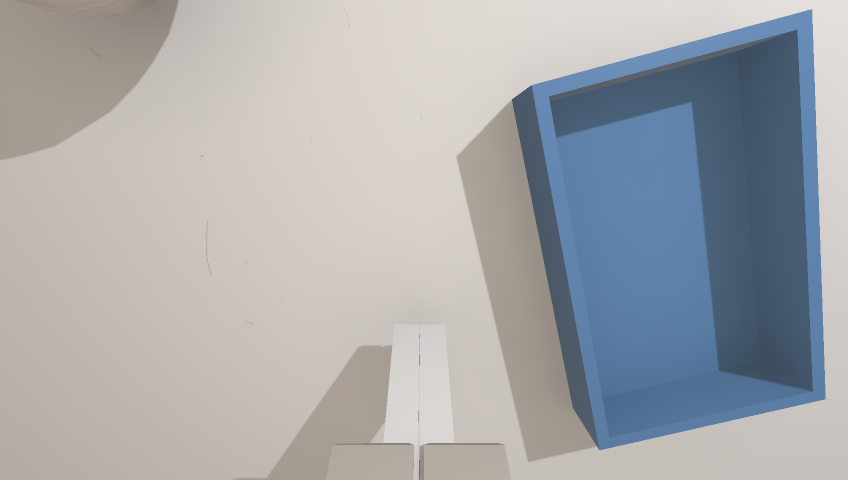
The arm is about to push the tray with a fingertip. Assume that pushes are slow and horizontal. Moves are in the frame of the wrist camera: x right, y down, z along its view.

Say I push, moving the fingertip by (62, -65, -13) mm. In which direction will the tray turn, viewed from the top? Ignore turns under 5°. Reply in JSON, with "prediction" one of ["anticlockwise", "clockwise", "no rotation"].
{"prediction": "clockwise"}

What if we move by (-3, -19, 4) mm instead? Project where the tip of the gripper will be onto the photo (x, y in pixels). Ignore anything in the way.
(411, 284)

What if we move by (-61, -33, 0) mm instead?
(239, 246)

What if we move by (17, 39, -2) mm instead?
(469, 459)
